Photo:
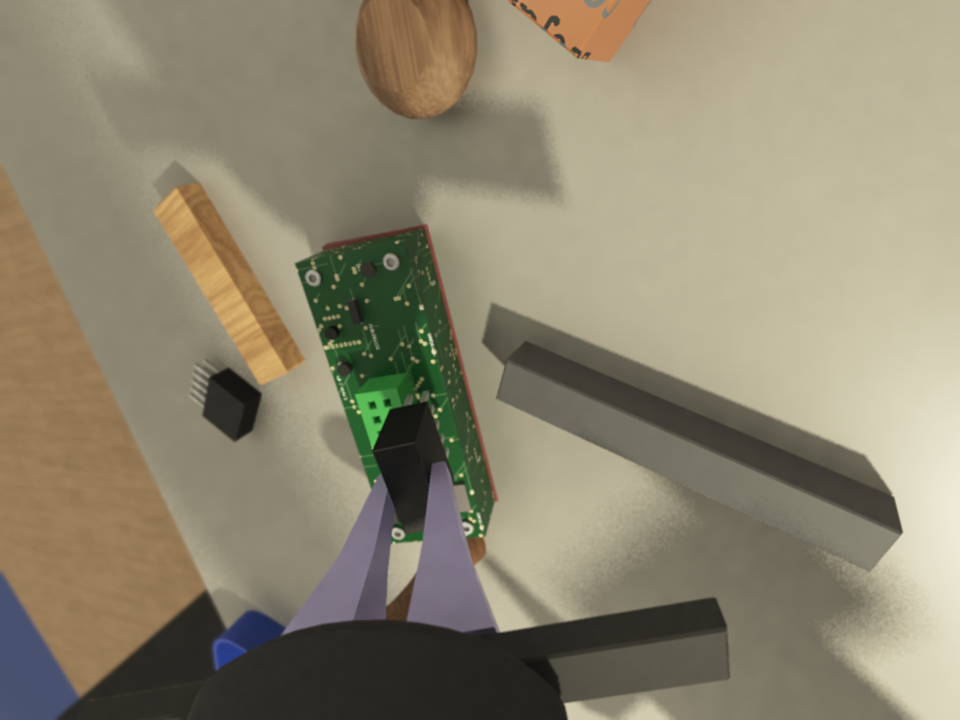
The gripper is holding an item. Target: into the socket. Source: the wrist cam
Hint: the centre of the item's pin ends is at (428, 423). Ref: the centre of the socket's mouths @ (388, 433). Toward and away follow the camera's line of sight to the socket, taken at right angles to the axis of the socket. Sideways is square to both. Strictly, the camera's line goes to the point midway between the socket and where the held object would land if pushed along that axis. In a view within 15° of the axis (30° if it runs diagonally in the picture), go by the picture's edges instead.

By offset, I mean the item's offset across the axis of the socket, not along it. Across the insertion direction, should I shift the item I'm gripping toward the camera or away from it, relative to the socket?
I should shift it away from the camera.

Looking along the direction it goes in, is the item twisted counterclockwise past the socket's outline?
Yes.

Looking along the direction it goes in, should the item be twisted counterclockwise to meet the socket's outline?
No.

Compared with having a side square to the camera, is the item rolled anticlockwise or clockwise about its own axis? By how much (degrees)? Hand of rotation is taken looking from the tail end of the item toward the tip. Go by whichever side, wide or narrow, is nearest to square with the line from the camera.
Anticlockwise, 31 degrees

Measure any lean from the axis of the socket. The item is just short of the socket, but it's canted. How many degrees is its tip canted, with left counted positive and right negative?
+7°

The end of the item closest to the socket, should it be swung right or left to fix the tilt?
It should be swung right.
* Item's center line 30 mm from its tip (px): (412, 483)
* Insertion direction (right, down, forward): [0.18, -0.36, 0.92]
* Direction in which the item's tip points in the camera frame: [0.06, -0.40, 0.92]
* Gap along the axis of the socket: 1.2 mm
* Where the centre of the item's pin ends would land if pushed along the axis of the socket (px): (429, 422)
